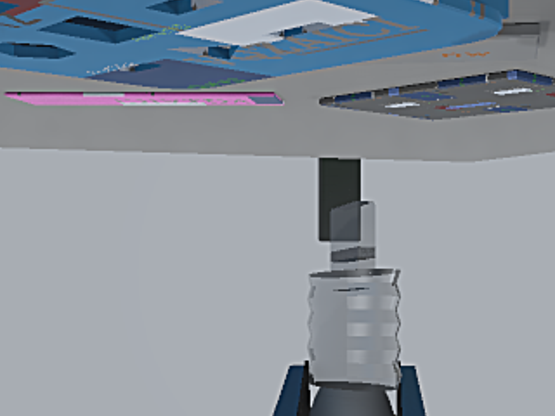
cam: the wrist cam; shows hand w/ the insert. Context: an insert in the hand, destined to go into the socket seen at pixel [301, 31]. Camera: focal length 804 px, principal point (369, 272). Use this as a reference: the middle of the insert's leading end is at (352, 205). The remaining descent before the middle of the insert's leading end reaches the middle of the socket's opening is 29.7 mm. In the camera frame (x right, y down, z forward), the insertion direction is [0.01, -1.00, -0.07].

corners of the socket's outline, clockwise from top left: (265, 35), (318, 22), (338, 27), (284, 39)
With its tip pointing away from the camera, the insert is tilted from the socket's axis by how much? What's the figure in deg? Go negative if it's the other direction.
8
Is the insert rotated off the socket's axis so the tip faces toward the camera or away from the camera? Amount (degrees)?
away, 8°
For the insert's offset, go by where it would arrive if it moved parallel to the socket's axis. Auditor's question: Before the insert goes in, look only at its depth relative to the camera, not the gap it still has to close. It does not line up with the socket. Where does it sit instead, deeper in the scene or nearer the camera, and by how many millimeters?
Deeper in the scene, 11 mm
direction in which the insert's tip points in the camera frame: [0.00, -1.00, 0.07]
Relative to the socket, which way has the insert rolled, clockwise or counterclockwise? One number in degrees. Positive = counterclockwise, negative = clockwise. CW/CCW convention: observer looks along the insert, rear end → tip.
20
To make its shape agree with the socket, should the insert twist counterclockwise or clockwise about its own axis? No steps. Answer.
clockwise
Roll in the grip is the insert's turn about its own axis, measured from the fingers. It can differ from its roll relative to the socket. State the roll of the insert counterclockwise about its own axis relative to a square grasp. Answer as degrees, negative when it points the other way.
-27
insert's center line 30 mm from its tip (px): (351, 365)
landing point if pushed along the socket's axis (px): (352, 46)
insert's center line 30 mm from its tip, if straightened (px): (351, 362)
